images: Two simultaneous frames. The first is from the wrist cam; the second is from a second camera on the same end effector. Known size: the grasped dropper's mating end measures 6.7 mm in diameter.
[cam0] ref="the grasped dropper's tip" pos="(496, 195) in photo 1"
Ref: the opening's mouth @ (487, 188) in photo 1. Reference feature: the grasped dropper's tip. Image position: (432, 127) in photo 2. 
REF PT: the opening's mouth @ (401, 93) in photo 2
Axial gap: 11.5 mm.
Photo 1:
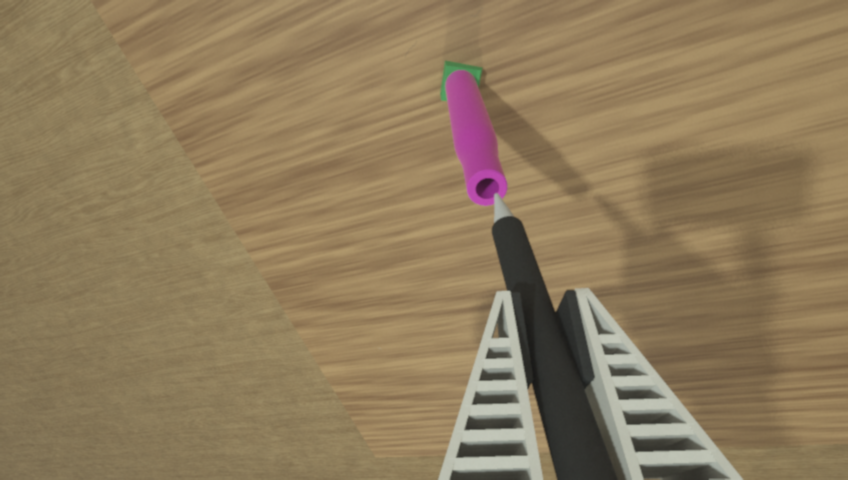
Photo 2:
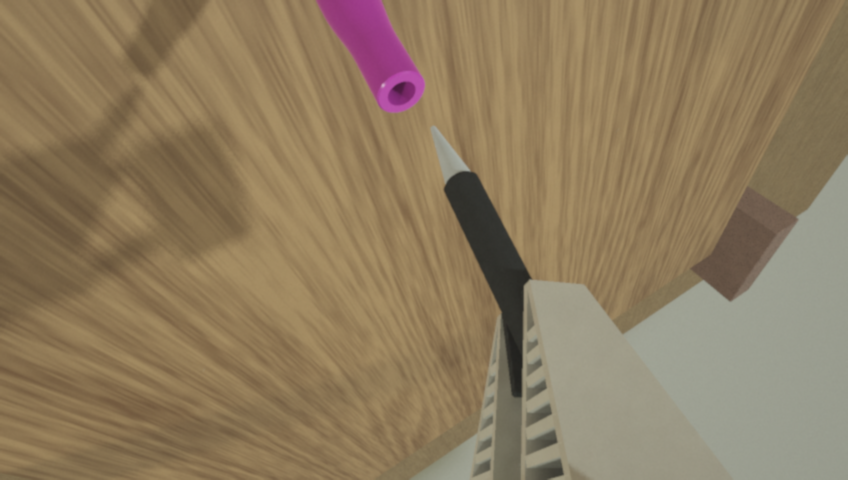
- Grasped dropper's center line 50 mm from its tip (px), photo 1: (536, 320)
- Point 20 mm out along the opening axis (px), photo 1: (495, 221)
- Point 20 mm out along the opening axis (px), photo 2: (435, 152)
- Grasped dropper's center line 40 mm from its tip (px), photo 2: (503, 269)
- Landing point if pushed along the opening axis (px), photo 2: (414, 95)
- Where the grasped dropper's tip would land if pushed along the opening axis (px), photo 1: (491, 177)
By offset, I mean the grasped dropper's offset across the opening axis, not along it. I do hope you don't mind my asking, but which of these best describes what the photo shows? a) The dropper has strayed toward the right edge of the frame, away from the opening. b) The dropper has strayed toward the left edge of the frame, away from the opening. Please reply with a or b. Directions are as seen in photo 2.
a
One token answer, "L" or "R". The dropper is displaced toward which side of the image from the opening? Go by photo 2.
R
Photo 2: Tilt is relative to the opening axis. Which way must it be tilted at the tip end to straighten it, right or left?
left
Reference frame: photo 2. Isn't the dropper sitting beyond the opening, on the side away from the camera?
Yes
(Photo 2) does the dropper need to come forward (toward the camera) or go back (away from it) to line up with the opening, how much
forward, 3.1 mm
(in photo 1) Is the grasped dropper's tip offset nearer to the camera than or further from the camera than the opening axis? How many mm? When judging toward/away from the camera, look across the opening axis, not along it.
Nearer, 3.2 mm
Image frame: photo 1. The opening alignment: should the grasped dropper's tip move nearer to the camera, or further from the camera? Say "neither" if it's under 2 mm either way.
Further
